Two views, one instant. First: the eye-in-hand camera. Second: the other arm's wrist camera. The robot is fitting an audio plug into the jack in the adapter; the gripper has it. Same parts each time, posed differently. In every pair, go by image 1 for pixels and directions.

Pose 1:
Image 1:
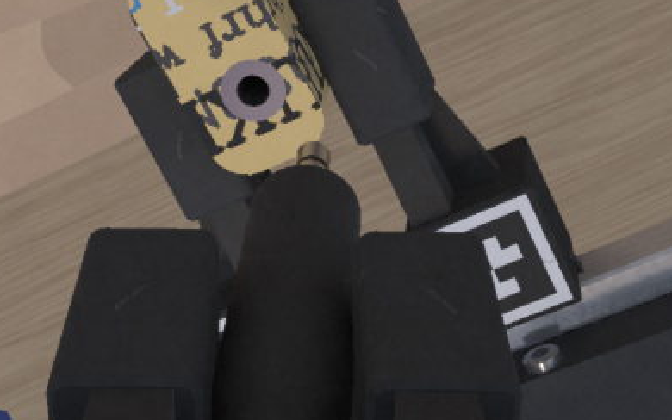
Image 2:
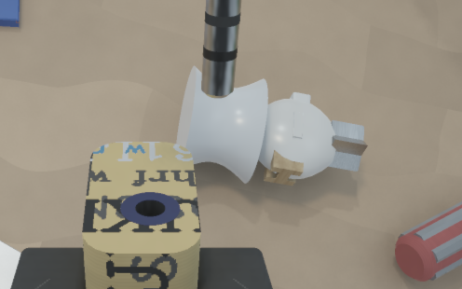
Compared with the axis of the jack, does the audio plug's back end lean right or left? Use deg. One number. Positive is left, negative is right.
0
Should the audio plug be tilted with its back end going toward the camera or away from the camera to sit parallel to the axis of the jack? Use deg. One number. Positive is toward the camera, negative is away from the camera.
0
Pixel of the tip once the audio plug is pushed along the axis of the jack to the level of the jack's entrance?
(321, 93)
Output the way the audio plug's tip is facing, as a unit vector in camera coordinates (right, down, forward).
[0.06, -0.48, 0.88]

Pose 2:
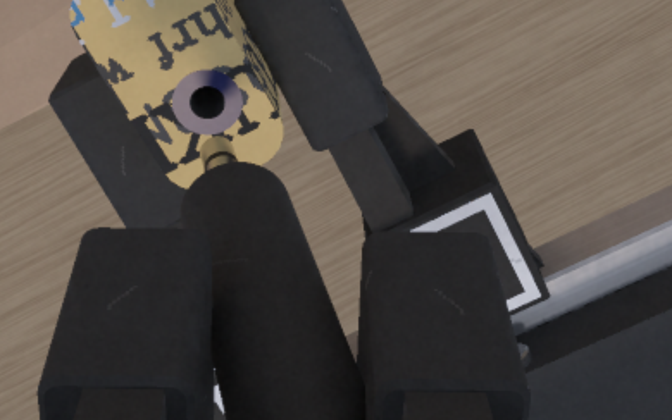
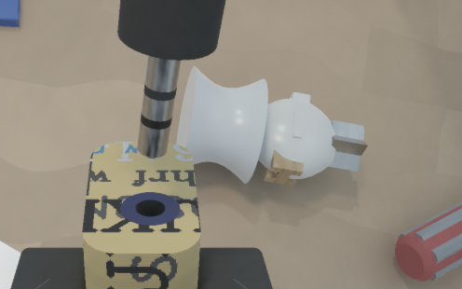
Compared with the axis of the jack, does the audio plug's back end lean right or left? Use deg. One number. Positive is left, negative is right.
-7
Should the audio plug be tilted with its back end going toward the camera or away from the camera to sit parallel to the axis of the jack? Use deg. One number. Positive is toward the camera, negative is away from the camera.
0
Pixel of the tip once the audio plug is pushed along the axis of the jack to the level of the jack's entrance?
(215, 114)
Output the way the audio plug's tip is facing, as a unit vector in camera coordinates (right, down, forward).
[-0.19, -0.49, 0.85]

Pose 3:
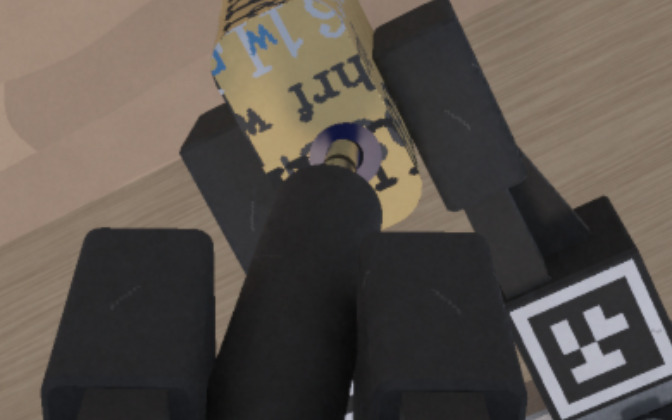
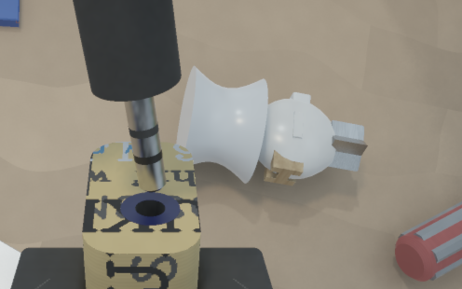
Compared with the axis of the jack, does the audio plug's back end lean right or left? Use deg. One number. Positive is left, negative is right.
9
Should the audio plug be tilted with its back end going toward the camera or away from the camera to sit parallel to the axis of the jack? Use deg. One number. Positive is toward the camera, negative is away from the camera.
2
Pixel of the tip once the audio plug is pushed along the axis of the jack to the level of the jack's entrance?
(343, 144)
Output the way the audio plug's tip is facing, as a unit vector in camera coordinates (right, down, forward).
[0.14, -0.48, 0.87]

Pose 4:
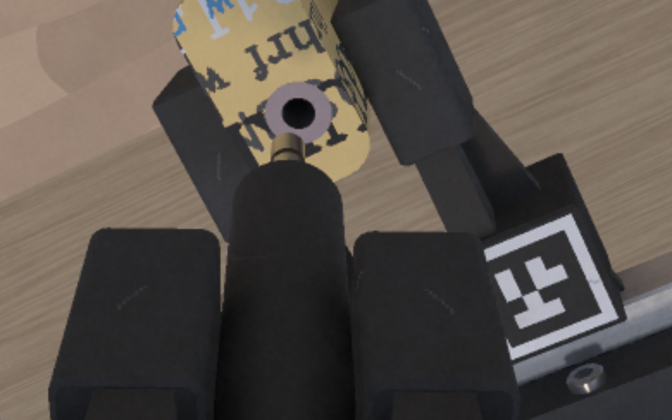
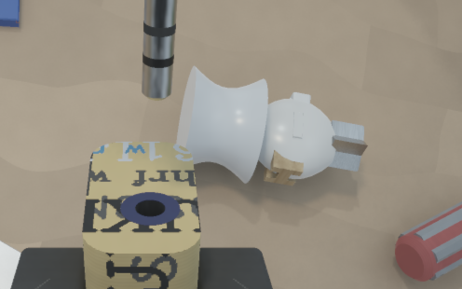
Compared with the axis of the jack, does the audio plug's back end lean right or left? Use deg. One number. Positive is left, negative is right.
-3
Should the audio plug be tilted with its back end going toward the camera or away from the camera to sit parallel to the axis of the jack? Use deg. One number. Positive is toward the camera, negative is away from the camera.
1
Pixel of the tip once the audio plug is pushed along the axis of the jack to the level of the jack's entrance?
(294, 94)
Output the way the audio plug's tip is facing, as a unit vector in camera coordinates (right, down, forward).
[-0.01, -0.50, 0.87]
